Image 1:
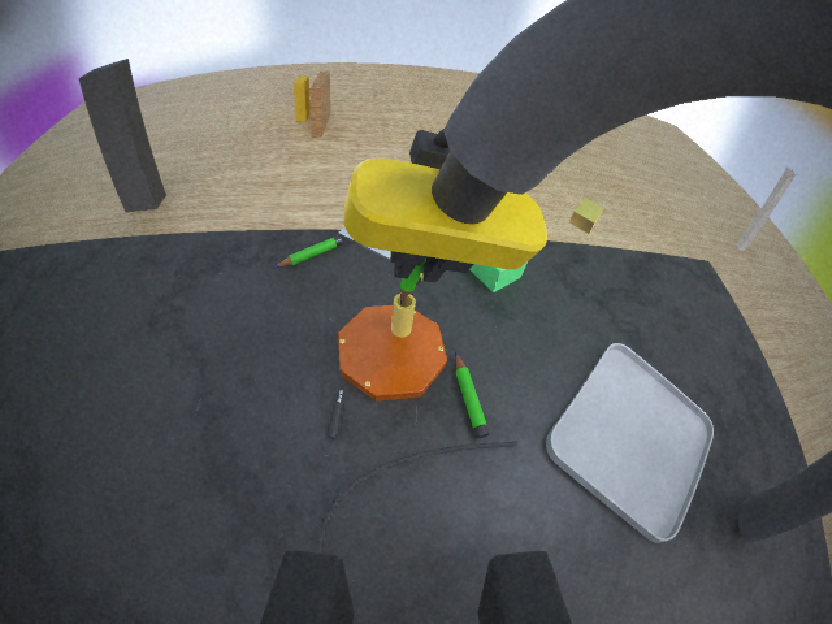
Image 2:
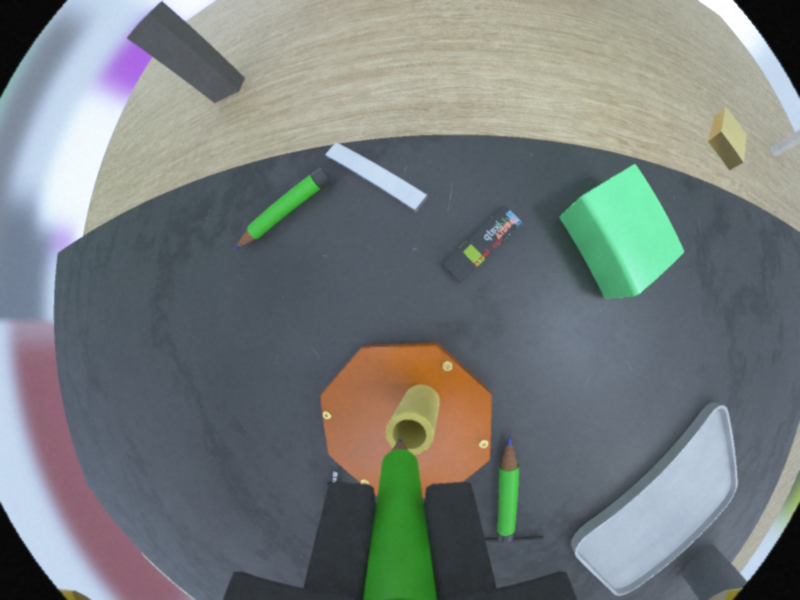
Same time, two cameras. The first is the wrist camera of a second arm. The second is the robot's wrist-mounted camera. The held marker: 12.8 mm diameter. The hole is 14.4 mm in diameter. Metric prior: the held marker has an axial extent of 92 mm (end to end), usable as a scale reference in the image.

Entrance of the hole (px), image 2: [409, 434]
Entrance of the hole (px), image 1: [404, 301]
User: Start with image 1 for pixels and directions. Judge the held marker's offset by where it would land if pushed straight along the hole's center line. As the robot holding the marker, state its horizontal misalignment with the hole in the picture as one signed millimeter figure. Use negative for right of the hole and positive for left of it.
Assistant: +3.3 mm
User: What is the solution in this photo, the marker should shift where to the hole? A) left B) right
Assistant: B
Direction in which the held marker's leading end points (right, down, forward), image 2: [0.00, 0.08, 1.00]
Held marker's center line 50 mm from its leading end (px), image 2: [400, 513]
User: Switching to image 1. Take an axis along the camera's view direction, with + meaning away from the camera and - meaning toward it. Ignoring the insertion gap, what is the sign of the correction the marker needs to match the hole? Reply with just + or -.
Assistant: +
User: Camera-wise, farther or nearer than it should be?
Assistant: Nearer
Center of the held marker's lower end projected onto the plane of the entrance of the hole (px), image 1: [400, 303]
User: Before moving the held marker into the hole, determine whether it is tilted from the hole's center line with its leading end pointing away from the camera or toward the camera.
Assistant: Toward
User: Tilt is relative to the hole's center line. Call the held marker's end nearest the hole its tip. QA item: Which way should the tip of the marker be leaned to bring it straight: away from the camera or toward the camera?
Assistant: The tip should be leaned 4.6° away from the camera.
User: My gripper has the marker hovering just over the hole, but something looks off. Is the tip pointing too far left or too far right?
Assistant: Too far left.
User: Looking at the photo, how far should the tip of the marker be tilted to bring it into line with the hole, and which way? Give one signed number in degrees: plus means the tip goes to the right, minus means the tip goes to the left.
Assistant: 10.4°
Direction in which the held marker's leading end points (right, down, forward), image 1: [-0.29, 0.65, 0.71]
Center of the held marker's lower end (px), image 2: [400, 440]
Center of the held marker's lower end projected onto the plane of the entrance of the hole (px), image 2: [400, 439]
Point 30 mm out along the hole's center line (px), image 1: [407, 278]
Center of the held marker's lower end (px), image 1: [400, 303]
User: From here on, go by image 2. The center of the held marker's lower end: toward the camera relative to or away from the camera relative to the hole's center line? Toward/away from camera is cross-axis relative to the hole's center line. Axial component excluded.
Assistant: Away
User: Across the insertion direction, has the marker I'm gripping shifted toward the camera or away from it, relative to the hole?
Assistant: It has shifted away from the camera.
